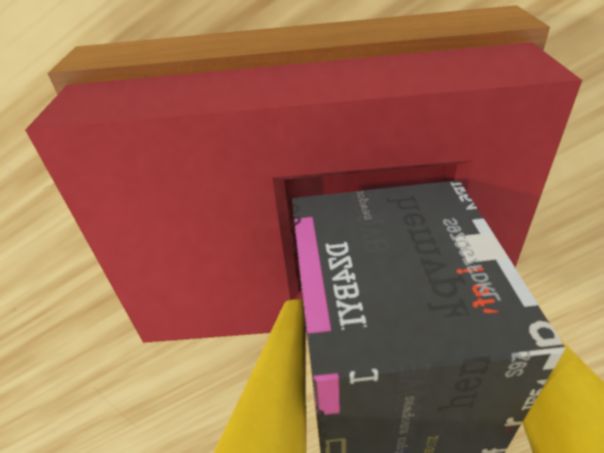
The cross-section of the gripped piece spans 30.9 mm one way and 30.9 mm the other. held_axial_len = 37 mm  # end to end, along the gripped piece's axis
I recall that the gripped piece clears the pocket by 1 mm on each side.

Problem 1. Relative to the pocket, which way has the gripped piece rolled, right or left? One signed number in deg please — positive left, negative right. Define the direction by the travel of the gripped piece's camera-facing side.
-1
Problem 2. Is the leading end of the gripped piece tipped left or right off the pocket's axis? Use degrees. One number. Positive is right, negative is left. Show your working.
Leading end at [372, 248]
30 mm back along its center line: [412, 381]
If it were straight, that would be at [403, 382]
The difference has a component of 9.7 px right
At about 6.53 px/mm, that's 9.7 / 6.53 = 1.5 mm
Its rear end leans asin(1.5 / 30) = 3° that way, so its leading end points left
So: -3
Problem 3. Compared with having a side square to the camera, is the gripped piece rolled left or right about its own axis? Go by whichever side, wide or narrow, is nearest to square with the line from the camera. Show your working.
Across its leading end, its midline runs from [300, 256] to [443, 240]
Square to the camera, that would run from [303, 268] to [444, 227]
So it's rolled about 14° right
So: Right
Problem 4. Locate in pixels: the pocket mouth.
[369, 242]
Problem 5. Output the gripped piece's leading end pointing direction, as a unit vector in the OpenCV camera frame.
[-0.09, -0.65, 0.76]
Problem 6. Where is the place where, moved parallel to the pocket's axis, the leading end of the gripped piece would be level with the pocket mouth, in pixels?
[370, 242]
